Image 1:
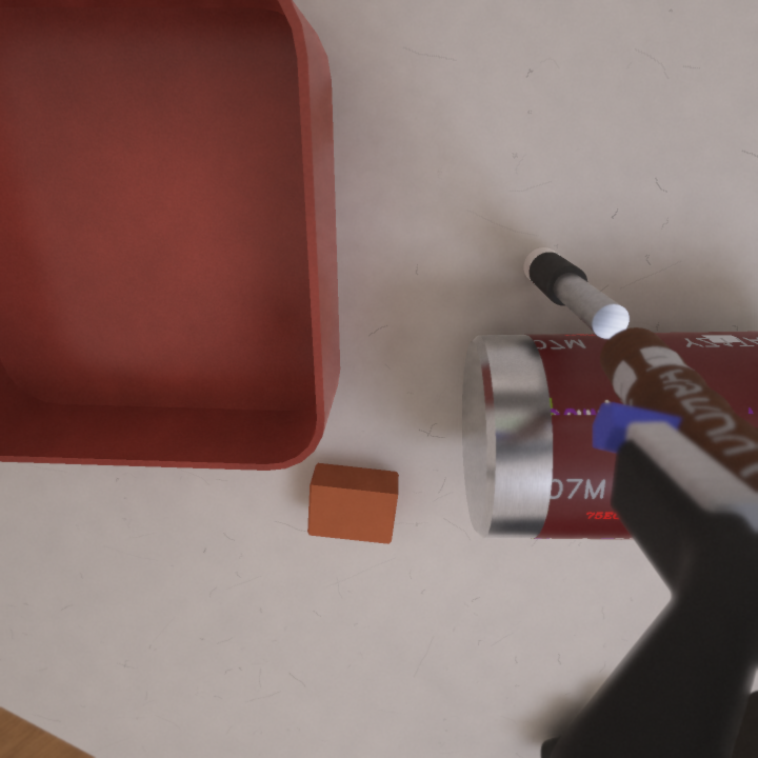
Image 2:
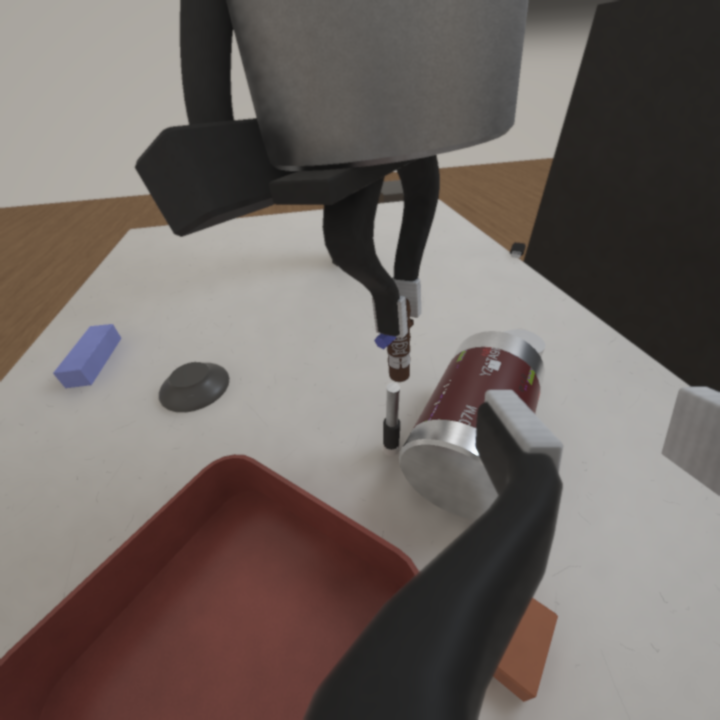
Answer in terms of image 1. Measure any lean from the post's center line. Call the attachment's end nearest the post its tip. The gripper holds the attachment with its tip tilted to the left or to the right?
The tip is tilted to the right.
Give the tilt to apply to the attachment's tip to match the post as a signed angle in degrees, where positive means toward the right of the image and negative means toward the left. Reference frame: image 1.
-7.2°
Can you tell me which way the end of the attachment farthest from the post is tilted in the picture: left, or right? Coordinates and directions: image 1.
Left
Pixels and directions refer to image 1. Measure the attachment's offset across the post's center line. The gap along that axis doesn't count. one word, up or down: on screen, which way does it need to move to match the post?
up
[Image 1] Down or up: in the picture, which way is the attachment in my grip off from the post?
down
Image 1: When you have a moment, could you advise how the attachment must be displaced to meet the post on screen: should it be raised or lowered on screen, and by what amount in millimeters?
Raised, 3.4 mm
